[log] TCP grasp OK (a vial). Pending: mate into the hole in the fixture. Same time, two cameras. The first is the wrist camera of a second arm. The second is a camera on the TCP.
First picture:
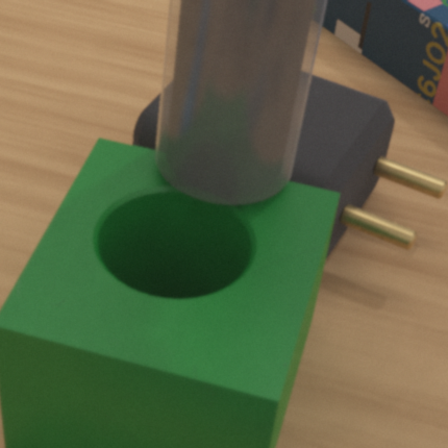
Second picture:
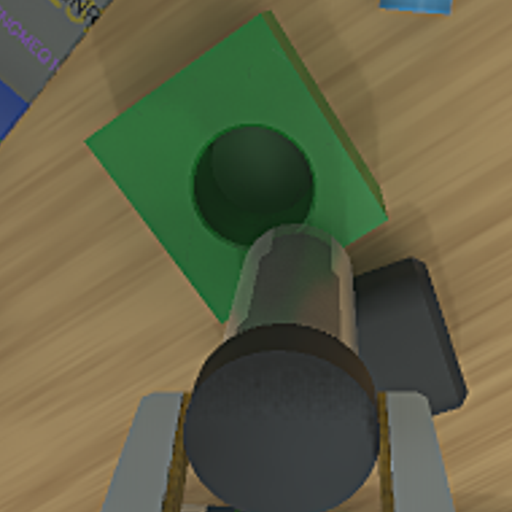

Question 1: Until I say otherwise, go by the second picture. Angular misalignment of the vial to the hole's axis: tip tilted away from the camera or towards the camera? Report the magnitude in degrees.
Towards, 2°
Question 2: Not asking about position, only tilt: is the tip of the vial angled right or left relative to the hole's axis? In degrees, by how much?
Left, 1°
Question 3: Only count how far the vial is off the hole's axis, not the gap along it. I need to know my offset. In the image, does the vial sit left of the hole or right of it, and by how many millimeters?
Right of it, 14.0 mm
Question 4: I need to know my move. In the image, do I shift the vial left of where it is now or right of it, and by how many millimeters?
Left of it, 14.0 mm
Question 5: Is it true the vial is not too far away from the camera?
No
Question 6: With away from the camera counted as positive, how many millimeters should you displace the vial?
-17.2 mm
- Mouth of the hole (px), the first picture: [175, 239]
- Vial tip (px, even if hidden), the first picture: [223, 164]
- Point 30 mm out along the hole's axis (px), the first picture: [185, 97]
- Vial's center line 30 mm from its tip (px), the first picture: [244, 21]
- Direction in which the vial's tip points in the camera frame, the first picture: [-0.08, 0.70, 0.71]
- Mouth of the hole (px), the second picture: [253, 189]
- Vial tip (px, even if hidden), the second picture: [297, 276]
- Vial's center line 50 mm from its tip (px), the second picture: [288, 372]
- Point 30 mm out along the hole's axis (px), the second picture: [240, 223]
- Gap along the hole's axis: 0.6 mm
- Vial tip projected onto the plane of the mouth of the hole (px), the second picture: [297, 275]
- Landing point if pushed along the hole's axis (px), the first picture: [222, 166]
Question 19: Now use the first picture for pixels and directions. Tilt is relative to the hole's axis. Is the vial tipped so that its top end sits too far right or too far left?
right
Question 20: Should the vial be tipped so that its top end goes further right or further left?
left
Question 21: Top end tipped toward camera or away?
away
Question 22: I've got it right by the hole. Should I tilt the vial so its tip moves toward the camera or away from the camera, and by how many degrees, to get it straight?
Tip away from the camera, 2°
